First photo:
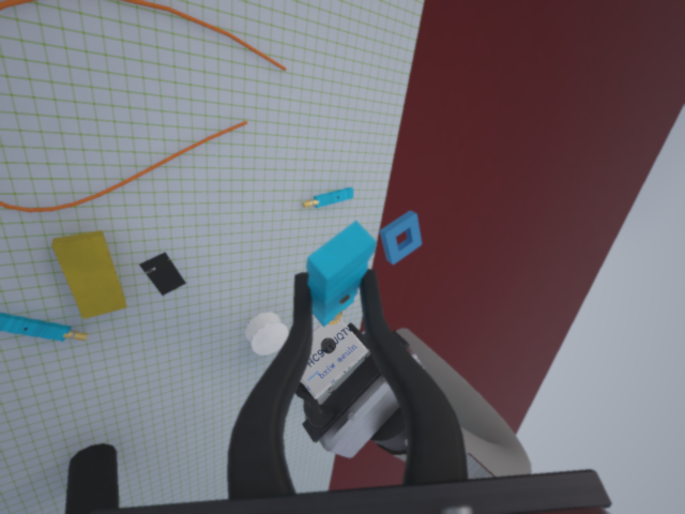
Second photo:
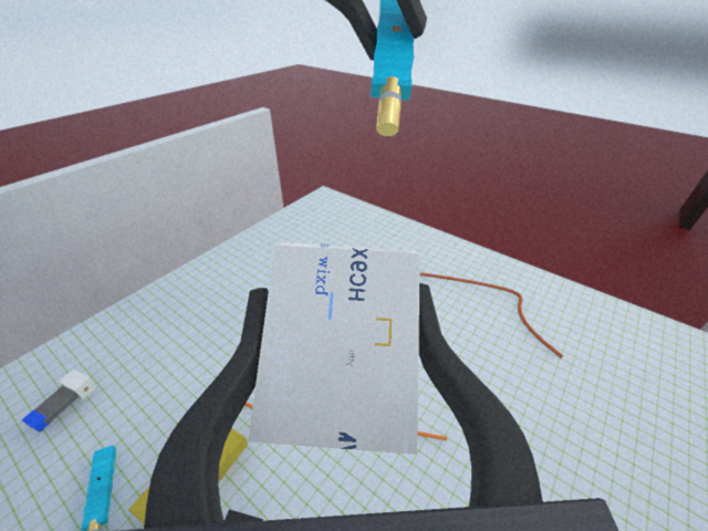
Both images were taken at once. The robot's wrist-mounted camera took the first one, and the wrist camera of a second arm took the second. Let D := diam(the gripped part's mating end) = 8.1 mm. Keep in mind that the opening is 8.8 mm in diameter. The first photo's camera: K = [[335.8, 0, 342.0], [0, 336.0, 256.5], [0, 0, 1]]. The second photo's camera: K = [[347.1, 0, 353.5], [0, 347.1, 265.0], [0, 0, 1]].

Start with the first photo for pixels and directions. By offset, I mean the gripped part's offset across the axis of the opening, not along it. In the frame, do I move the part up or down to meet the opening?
down
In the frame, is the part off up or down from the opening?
up
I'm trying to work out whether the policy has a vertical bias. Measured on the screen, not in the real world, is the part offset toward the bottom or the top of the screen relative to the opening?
Top
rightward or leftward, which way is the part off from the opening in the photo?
rightward
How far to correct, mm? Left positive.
2.5 mm
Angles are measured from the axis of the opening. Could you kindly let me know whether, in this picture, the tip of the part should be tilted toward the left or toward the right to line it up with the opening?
The tip should be tilted toward the right.
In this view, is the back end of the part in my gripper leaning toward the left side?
No
